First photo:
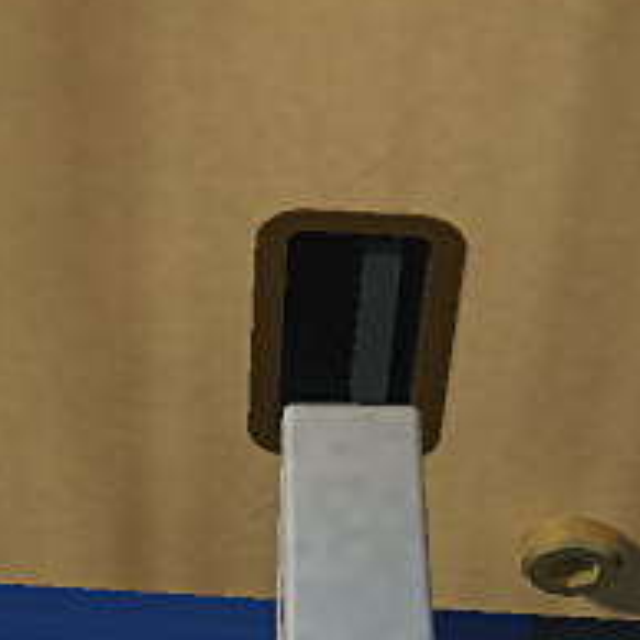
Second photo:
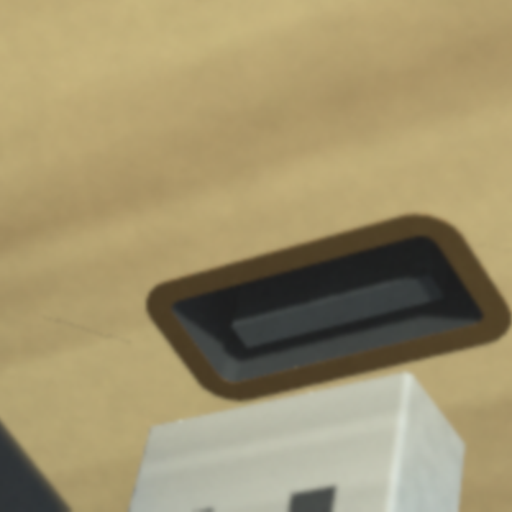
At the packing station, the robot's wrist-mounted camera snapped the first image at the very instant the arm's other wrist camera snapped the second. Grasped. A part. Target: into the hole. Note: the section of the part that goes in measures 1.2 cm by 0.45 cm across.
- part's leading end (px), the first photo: [344, 497]
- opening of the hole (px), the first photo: [351, 342]
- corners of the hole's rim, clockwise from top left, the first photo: [287, 228], [435, 236], [409, 445], [276, 438]
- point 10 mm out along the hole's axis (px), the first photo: [349, 587]
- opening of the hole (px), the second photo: [323, 311]
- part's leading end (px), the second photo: [303, 432]
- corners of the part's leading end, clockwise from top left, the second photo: [147, 422], [410, 365], [468, 443], [206, 492]
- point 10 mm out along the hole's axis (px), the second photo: [289, 506]
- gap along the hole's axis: 6.7 mm
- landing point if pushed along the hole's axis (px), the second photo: [324, 307]
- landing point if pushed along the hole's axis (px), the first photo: [346, 338]
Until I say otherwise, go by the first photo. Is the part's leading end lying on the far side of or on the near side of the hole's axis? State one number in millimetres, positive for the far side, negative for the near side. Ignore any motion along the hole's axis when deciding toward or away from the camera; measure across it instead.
-0.2
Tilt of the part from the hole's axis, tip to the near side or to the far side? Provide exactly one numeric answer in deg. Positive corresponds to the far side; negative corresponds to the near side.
-2
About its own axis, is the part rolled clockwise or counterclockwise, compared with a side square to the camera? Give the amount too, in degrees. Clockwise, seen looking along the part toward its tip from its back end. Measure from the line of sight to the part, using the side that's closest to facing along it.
3° clockwise
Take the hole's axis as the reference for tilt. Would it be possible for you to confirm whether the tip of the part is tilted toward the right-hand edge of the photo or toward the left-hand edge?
It is tilted toward the left-hand edge.
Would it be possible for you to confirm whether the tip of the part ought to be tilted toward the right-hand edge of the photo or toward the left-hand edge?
It ought to be tilted toward the right-hand edge.
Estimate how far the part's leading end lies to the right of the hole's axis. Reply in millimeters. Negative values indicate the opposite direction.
-0.2
